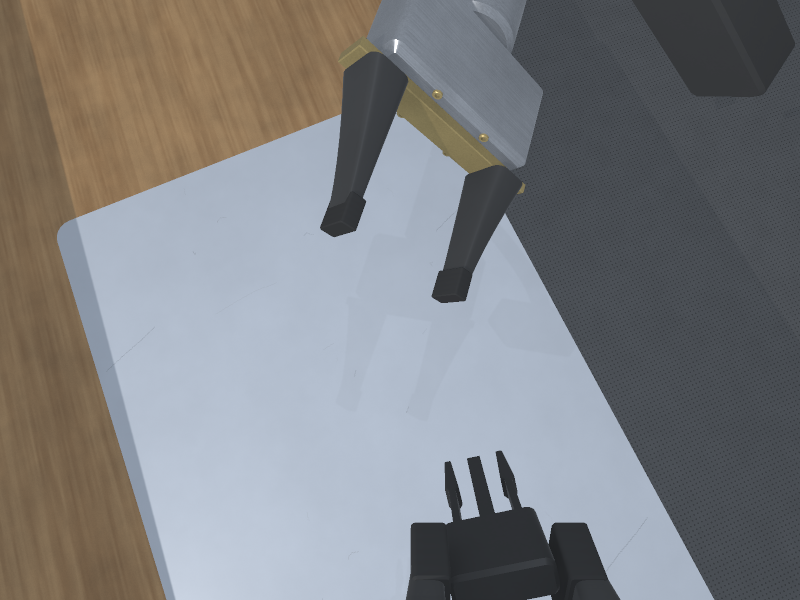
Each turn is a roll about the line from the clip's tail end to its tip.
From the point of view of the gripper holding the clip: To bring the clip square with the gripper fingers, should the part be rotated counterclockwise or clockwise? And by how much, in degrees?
Clockwise, 13 degrees
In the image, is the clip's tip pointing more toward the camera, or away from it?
Away
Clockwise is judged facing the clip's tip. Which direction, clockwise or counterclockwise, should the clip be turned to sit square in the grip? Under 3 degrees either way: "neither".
Counterclockwise
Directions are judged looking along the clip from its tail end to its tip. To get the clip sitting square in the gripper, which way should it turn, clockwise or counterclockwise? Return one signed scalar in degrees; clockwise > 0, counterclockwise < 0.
13
